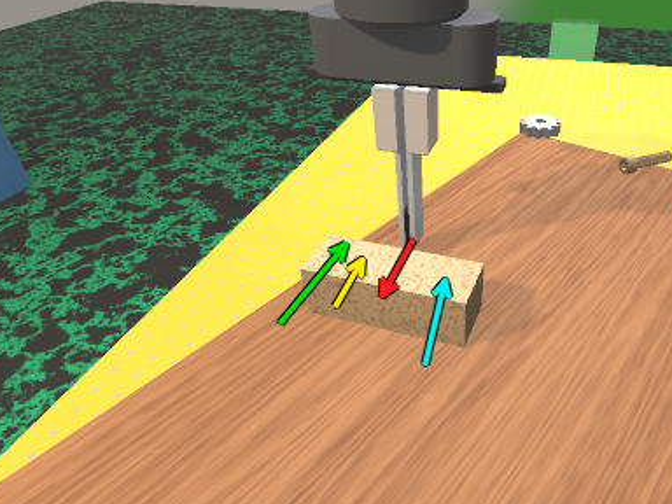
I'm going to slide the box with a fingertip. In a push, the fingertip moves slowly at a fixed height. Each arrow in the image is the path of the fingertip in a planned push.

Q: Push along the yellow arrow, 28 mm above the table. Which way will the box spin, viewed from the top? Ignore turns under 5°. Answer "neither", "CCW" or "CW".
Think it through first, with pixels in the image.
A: The push goes from [336, 305] to [362, 259].
In the image, it goes mostly up.
The center of mass is at [394, 288]. Projected to the push's height, it's at [392, 273].
The push's line passes left of the center of mass.
Pushing up, left of the center of mass, turns it clockwise.
Answer: CW
